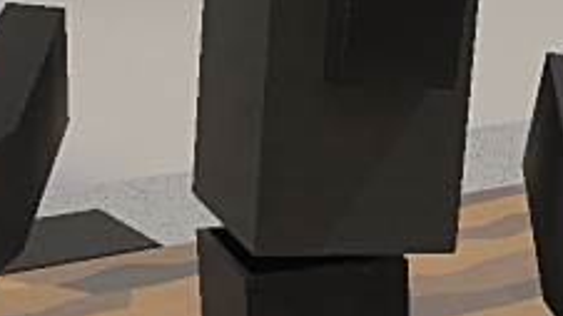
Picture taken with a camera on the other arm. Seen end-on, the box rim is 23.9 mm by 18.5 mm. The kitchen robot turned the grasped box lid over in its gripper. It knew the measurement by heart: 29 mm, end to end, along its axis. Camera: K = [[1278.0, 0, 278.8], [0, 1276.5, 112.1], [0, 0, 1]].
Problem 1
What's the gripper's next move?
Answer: Tilt the grasped box lid's rear end 7° left, pivoting on its leading end. Move the grasped box lid 2.4 mm left. Then slide it straight on.
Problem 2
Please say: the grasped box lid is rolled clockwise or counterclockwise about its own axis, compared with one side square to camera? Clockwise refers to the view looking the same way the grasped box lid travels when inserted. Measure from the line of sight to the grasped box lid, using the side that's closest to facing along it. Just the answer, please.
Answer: Counterclockwise
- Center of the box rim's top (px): (295, 242)
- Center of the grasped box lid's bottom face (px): (315, 222)
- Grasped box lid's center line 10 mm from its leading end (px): (321, 138)
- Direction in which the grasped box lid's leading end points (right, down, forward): [-0.07, 0.99, 0.15]
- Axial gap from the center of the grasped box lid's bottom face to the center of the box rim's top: 2.2 mm
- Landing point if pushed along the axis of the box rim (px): (315, 241)
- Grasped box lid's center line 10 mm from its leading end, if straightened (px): (311, 138)
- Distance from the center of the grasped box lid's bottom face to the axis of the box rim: 2.4 mm
